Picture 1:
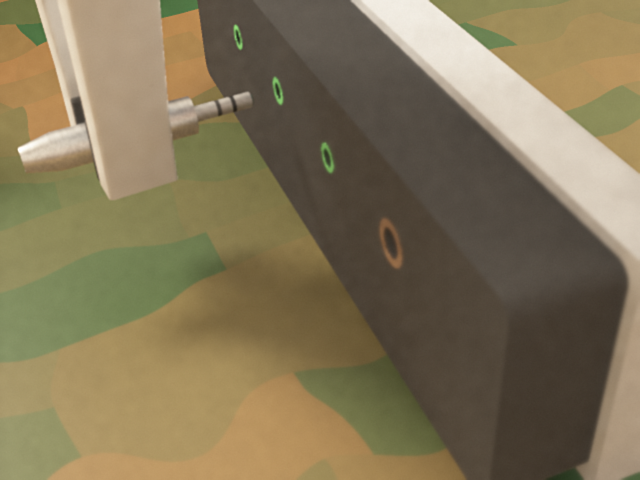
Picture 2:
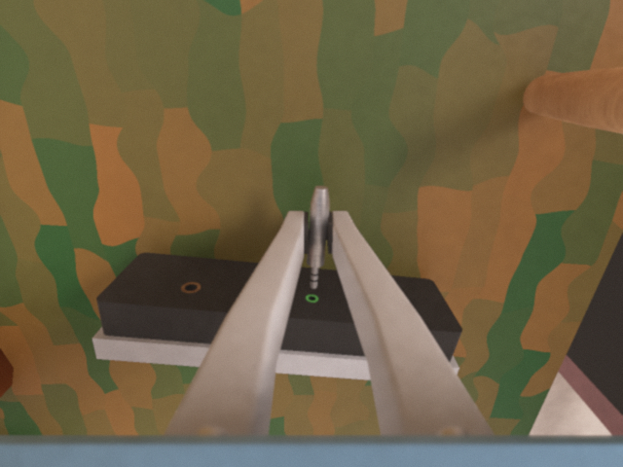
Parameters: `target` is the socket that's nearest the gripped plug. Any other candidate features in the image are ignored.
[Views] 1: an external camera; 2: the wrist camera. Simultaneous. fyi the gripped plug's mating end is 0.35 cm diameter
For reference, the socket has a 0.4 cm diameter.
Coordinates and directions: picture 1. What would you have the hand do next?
It's lined up and straight, so guide it straight in.
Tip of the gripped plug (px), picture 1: (252, 99)
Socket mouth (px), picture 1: (277, 90)
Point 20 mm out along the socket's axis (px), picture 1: (192, 110)
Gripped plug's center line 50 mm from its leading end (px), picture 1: (28, 159)
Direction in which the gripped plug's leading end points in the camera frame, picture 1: [0.91, -0.29, 0.29]
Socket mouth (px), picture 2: (312, 298)
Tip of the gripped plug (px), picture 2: (313, 287)
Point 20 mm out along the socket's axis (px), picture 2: (316, 264)
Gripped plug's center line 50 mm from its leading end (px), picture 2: (321, 190)
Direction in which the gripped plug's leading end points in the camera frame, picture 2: [-0.07, 0.91, 0.41]
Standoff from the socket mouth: 6.2 mm
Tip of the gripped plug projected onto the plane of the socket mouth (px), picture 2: (312, 297)
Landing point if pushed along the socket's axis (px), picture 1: (278, 93)

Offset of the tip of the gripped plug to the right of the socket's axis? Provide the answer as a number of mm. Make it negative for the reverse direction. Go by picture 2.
-0.1

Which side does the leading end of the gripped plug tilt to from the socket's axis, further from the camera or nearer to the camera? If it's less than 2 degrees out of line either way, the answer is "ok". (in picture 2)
ok
